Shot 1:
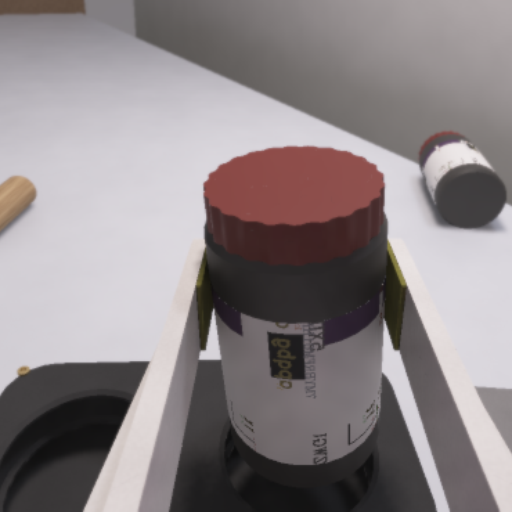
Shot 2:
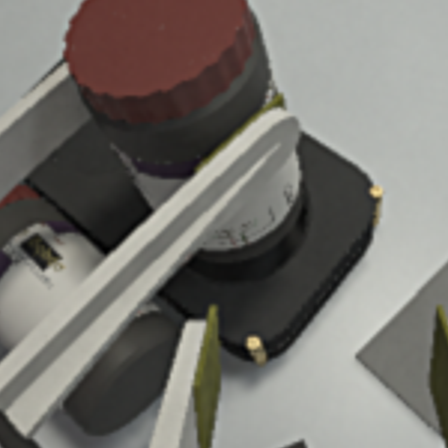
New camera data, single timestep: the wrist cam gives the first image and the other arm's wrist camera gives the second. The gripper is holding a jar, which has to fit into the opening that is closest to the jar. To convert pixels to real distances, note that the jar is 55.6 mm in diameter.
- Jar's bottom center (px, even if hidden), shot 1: [304, 419]
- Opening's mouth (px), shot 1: [299, 446]
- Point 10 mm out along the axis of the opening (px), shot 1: [300, 428]
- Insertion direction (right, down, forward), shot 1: [-0.05, 0.91, 0.41]
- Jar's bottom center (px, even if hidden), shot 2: [233, 198]
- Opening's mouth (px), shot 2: [235, 213]
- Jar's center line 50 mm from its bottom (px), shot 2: [199, 125]
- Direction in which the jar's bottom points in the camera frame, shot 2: [0.15, 0.43, 0.89]
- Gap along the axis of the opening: 14.0 mm
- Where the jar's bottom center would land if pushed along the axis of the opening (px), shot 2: [238, 213]
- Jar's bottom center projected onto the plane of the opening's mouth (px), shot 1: [301, 444]
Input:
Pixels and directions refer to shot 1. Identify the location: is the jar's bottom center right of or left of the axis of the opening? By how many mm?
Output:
Right, 1.0 mm
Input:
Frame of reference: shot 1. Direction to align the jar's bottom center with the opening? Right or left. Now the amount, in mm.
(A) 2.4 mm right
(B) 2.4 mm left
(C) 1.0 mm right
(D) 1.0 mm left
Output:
D
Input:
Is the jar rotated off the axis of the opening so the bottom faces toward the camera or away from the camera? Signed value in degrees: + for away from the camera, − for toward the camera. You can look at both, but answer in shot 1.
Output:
2
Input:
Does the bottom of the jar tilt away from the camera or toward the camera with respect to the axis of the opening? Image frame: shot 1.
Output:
Away
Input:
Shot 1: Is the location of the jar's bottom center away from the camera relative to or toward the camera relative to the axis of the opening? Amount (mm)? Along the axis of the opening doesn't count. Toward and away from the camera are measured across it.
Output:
Away, 0.8 mm
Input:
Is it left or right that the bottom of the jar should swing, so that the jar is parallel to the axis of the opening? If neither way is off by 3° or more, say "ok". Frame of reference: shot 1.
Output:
Left
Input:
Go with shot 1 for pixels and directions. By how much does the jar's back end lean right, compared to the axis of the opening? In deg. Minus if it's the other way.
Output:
-6
